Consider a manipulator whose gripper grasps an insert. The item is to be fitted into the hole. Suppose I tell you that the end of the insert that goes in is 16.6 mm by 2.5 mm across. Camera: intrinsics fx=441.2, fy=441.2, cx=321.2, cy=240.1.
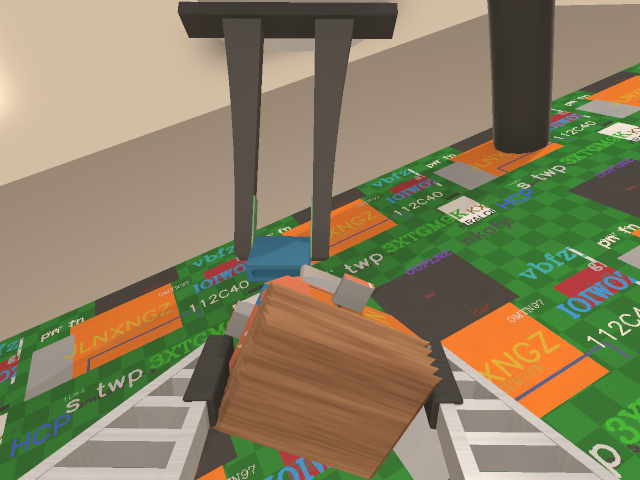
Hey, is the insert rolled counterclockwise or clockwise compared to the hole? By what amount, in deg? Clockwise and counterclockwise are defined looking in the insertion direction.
Clockwise, 24 degrees
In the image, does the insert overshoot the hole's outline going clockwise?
Yes.
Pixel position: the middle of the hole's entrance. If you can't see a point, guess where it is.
[277, 273]
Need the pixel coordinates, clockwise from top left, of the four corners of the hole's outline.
[251, 269], [302, 269], [302, 277], [252, 277]
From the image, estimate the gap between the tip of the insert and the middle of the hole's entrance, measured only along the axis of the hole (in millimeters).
0 mm
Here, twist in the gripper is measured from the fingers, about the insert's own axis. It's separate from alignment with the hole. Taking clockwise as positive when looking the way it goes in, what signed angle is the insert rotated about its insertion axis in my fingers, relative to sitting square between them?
24°
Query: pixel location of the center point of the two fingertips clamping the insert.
[323, 348]
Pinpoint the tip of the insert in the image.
[323, 275]
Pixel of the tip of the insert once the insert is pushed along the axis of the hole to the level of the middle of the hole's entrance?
[323, 274]
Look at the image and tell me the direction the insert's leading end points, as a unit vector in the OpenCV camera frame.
[0.01, -0.41, 0.91]
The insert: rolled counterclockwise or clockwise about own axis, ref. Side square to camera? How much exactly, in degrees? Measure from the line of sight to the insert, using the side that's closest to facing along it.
Clockwise, 24 degrees
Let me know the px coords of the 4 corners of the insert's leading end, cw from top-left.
[304, 263], [346, 280], [343, 286], [301, 269]
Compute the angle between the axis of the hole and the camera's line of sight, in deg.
29 degrees
